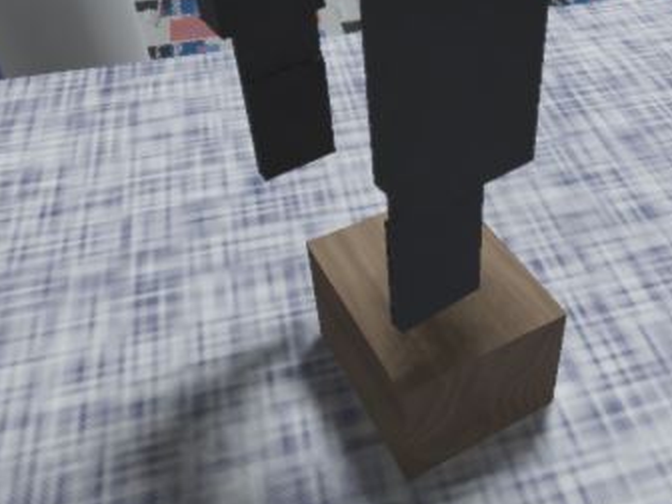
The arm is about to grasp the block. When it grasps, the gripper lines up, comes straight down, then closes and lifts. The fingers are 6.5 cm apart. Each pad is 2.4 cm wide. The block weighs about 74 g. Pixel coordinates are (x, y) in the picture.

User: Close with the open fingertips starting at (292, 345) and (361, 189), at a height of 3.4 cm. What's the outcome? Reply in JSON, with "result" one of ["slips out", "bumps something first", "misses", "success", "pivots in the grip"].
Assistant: {"result": "slips out"}
